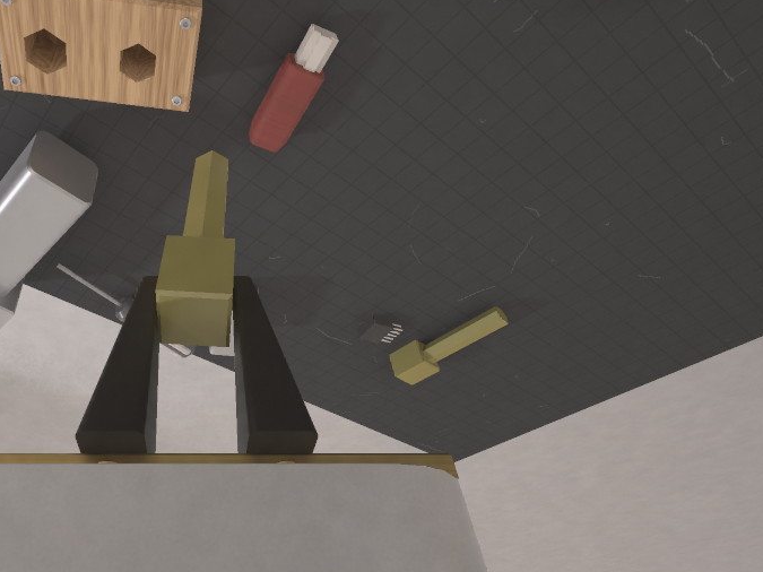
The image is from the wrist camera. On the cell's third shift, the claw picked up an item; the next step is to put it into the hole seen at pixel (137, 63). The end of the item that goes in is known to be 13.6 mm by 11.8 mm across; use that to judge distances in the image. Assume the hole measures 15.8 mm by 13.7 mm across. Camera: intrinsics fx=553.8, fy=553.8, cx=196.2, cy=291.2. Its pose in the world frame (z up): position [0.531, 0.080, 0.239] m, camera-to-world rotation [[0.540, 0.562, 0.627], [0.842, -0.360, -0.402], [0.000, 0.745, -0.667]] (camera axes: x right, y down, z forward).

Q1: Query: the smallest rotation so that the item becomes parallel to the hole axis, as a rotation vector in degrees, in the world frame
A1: [0, 8, 0]
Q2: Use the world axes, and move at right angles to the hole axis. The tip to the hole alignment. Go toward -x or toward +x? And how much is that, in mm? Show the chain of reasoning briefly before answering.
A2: Move to the right ≈ -30.0 mm, along [0.60, 0.80, 0.00]
Move away from the viewer ≈ -16.5 mm, along [0.80, -0.60, 0.00]
x: -30.0 × 0.6 + -16.5 × 0.8 = -31.2 mm
=> -x, 31.2 mm
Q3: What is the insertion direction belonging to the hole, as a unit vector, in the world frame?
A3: [0.00, 0.00, -1.00]
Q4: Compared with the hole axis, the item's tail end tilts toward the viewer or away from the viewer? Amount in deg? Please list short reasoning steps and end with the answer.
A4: If it were straight, the item would be seen about 35° from end-on
It's seen about 29° from end-on
Its tail end leans 35 - 29 = 6° toward the viewer, so its tip points away from the viewer
=> Toward, 6°
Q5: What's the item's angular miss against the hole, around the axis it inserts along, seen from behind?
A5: 8 degrees counterclockwise
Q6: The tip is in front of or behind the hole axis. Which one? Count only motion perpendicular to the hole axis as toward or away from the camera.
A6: Behind
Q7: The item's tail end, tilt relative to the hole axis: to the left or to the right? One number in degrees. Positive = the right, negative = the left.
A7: -5
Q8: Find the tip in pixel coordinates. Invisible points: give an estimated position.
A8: (212, 166)
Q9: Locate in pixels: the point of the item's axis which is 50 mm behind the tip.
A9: (202, 249)
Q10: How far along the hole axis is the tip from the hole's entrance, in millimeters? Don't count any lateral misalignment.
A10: 40.9 mm
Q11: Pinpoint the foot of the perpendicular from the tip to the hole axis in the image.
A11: (129, 120)
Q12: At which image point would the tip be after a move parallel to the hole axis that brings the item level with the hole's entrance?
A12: (210, 108)
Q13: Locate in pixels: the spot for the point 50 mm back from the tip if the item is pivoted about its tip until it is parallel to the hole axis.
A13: (215, 264)
